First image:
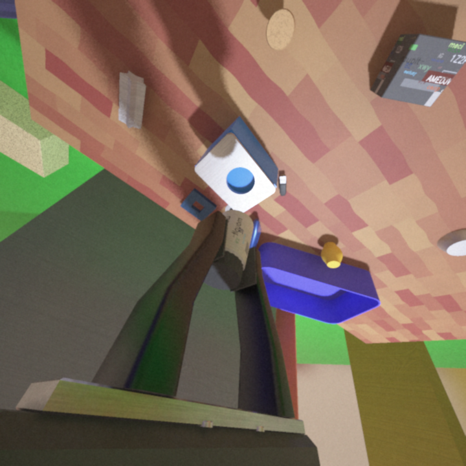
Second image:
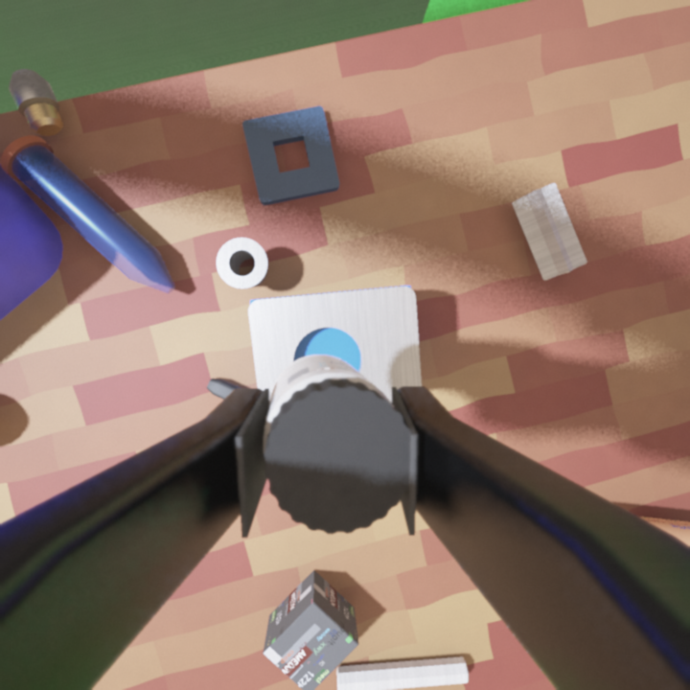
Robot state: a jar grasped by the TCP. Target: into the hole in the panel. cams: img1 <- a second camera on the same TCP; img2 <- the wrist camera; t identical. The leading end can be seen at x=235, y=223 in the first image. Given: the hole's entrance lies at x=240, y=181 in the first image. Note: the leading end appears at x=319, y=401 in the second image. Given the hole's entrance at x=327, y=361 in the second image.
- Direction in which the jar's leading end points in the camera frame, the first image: [0.23, -0.66, 0.71]
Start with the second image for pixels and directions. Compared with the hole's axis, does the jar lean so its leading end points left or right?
Left
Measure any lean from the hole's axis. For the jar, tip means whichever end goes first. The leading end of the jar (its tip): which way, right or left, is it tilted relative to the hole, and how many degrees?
Left, 4°
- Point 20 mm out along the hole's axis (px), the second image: x=328, y=368
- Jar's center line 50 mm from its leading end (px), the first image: x=222, y=263
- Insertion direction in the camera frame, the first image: [0.15, -0.68, 0.72]
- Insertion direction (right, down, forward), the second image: [-0.07, -0.13, 0.99]
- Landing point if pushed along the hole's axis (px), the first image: x=243, y=184
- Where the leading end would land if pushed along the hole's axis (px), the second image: x=317, y=362
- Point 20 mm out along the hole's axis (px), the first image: x=238, y=189
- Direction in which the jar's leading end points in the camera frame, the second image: [-0.13, -0.08, 0.99]
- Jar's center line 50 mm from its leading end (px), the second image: x=334, y=443
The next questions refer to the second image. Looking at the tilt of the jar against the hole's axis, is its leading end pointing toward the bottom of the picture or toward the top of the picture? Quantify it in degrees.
Down, 3°
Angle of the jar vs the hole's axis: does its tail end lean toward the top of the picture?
Yes
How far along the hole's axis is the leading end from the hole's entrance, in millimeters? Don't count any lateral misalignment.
Can't tell exactly from this far: roughly 65 to 90 mm. A closer look would settle it.
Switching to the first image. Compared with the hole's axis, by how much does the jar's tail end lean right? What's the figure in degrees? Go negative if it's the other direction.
-5
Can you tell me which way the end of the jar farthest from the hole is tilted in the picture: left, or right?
Left
